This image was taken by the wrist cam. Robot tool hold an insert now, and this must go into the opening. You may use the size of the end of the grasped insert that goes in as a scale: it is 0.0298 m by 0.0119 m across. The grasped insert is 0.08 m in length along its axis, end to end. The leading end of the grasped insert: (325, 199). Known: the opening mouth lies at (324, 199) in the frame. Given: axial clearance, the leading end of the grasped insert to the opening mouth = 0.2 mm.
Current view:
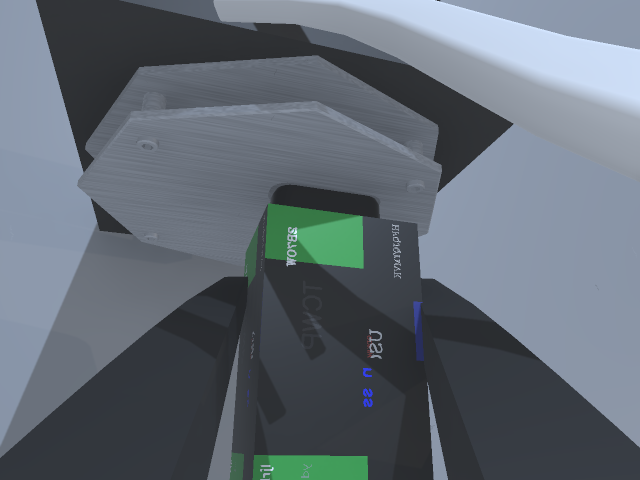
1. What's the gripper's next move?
It's lined up and straight, so slide it straight in.
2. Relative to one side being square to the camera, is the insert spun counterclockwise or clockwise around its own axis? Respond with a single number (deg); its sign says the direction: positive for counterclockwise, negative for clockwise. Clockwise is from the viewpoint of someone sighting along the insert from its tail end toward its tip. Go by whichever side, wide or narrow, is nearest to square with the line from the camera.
-17
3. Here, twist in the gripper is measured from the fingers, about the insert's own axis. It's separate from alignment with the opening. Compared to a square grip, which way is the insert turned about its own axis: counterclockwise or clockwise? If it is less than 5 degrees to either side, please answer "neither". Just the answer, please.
clockwise
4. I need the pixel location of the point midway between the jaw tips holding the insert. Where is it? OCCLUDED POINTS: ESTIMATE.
(329, 285)
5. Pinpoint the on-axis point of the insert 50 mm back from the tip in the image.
(323, 389)
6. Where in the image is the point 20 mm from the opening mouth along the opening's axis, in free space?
(323, 268)
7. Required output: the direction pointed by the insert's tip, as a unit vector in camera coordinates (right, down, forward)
[0.01, -0.93, 0.37]
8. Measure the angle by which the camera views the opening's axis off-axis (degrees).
64 degrees
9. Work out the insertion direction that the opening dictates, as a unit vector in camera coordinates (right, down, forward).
[0.01, -0.93, 0.37]
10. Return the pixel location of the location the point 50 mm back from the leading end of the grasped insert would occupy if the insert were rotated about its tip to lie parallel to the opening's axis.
(323, 389)
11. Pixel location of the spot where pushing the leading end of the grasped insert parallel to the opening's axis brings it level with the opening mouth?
(325, 198)
